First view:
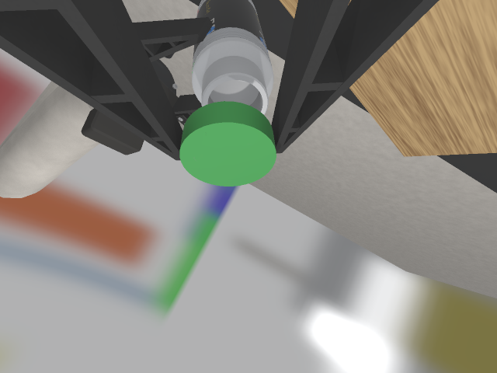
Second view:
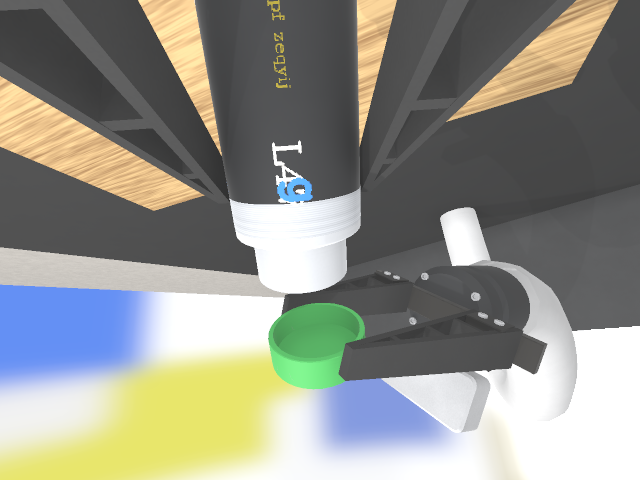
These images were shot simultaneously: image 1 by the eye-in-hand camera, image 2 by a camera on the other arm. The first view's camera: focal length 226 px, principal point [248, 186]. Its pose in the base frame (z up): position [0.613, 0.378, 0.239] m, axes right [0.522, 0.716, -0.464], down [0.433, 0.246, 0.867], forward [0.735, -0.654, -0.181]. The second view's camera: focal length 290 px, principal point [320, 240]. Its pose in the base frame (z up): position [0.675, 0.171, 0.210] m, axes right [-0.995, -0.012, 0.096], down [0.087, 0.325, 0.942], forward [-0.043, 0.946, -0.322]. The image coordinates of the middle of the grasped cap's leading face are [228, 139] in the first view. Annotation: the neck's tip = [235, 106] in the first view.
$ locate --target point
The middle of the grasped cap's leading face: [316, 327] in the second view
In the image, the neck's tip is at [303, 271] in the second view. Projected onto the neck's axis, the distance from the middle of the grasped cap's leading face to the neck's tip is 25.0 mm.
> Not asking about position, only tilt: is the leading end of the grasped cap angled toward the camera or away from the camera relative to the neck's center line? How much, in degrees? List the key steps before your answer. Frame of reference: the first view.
If it were straight, the grasped cap would be seen about 44° from end-on
It's seen about 44° from end-on
Its rear end leans 44 - 44 = 0°
Answer: 0 degrees
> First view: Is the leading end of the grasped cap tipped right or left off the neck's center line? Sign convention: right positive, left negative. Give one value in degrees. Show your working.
Leading end at [228, 139]
10 mm back along its center line: [228, 155]
If it were straight, that would be at [229, 155]
The difference has a component of 1.0 px left
At about 2.32 px/mm, that's 1.0 / 2.32 = 0.4 mm
Its rear end leans asin(0.4 / 10) = 2° that way, so its leading end points right
Answer: 2
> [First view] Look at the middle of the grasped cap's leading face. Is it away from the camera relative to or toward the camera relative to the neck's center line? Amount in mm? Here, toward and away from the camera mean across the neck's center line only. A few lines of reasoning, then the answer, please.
The first view: leading end at [228, 139], neck at [235, 106]
The second view: leading end at [316, 327], neck at [303, 271]
Let g be the gap along the axis, d the offset away from the first view's camera, and s the offset to the right in the first view
s ≈ -4.6 mm
In the first view it looks 14.0 mm out along the axis: 0.6 g + 0.8 d + 0.02 s = 14.0
In the second view it looks 24.0 mm out along the axis: 0.9 g + 0.22 d - 0.38 s = 24.0
Solving: g = 25.0 mm, d = -1.1 mm
Answer: Toward, 1.1 mm
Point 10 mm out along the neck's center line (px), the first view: [236, 118]
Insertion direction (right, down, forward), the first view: [-0.09, -0.83, 0.55]
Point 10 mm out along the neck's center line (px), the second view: [305, 293]
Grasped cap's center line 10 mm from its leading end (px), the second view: [318, 347]
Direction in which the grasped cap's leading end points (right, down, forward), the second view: [-0.09, -0.95, -0.31]
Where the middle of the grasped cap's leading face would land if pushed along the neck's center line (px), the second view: [311, 274]
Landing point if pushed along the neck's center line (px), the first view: [226, 104]
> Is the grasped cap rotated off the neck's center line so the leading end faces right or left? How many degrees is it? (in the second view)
Left, 1 degree
